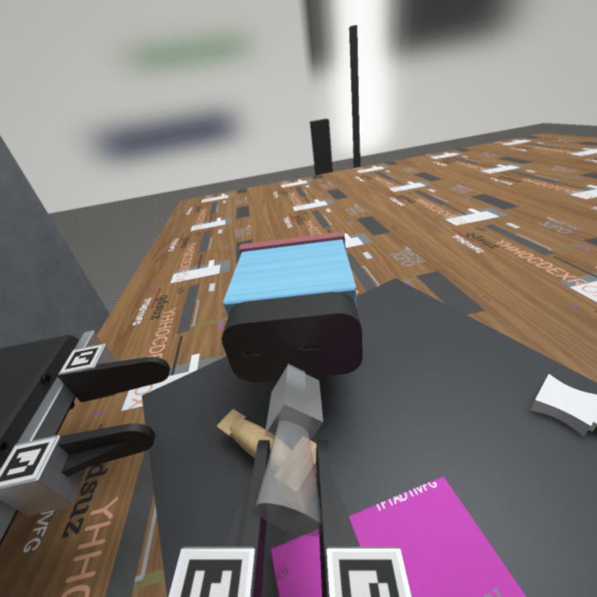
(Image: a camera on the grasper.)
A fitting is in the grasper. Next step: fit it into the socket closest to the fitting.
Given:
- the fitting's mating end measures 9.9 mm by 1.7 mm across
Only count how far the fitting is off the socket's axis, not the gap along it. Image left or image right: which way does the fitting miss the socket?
Image left
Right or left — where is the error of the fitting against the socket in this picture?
Left
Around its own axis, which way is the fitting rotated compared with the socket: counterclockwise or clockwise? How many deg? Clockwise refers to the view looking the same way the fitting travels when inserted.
36° clockwise
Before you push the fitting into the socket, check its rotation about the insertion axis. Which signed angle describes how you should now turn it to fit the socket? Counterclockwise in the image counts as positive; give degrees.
+36°
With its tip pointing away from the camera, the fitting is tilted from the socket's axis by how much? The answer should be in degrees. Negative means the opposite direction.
16
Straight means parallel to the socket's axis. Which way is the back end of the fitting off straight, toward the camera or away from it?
Toward the camera, by 16°.
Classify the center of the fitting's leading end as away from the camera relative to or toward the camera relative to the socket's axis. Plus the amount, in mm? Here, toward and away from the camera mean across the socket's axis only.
5 mm away
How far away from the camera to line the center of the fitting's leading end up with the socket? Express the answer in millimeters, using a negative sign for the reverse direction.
-5
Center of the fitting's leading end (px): [295, 369]
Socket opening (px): [310, 347]
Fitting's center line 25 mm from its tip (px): [294, 400]
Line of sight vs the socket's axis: 43°
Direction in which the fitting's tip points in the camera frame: [0.01, -0.30, 0.95]
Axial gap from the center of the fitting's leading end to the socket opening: 10 mm
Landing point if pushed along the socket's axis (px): [296, 354]
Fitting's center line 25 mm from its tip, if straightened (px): [294, 413]
